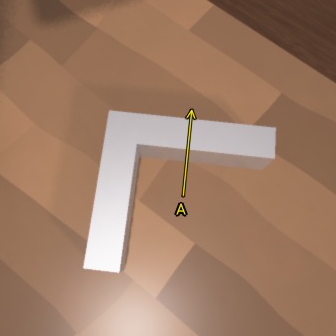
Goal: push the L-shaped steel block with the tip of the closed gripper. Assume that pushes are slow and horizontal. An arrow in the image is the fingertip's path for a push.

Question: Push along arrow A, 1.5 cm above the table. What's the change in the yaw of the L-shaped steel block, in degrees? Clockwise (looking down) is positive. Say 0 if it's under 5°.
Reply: -26
